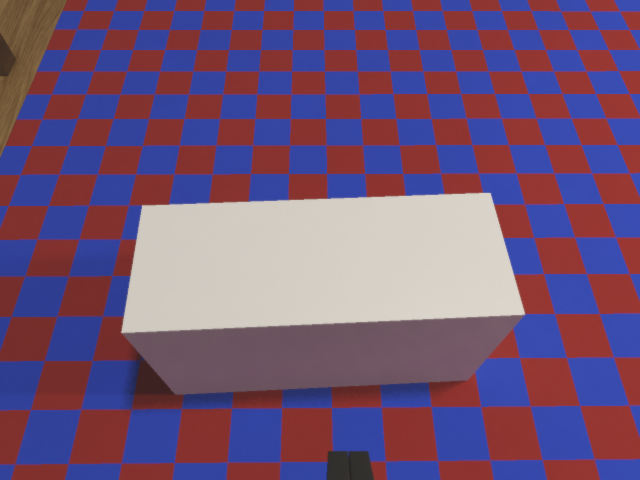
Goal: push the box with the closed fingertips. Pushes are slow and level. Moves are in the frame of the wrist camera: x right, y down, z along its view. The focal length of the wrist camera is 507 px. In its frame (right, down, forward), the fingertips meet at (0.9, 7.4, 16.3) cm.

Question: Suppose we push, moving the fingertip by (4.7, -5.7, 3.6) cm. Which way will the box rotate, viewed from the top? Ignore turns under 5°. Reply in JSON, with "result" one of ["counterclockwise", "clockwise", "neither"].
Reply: {"result": "counterclockwise"}

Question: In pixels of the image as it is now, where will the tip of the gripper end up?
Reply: (462, 282)

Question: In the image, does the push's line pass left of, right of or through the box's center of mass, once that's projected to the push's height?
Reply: Right of it

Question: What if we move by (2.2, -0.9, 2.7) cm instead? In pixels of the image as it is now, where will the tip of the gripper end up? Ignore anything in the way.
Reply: (401, 413)

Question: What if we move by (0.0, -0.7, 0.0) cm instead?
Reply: (347, 447)

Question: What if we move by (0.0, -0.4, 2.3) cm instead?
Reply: (344, 431)

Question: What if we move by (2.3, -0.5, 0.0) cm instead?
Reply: (417, 454)

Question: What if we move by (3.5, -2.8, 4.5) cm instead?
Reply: (427, 352)

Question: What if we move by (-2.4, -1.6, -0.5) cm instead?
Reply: (271, 425)
